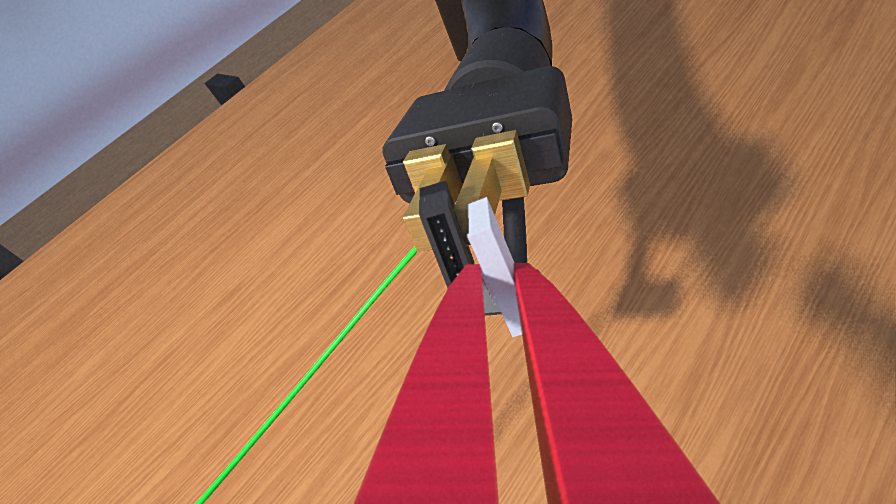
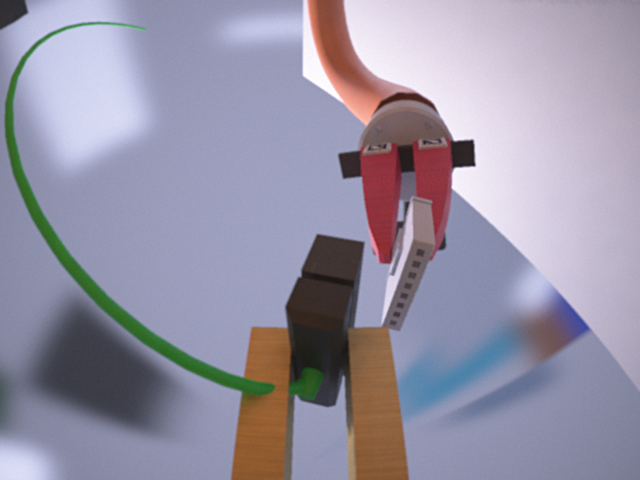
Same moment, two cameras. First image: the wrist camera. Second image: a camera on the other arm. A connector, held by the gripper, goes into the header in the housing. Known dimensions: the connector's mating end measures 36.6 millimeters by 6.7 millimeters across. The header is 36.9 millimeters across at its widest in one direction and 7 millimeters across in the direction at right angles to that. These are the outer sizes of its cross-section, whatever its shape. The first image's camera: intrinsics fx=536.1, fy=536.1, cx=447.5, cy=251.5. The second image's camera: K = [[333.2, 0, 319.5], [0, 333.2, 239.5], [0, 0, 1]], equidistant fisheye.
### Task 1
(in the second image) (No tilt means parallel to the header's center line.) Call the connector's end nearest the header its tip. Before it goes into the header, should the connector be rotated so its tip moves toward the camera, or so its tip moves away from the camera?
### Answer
It should be rotated so its tip moves away from the camera.
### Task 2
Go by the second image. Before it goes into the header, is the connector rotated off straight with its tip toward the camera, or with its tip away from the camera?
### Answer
It's rotated with its tip toward the camera.
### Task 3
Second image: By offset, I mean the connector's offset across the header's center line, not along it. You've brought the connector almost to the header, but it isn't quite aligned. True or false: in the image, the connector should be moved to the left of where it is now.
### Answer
True
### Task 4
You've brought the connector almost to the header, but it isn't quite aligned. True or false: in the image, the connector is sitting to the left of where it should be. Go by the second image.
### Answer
False
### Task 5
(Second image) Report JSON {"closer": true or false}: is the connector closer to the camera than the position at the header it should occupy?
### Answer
{"closer": false}
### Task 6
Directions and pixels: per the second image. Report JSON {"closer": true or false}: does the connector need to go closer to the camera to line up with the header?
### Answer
{"closer": true}
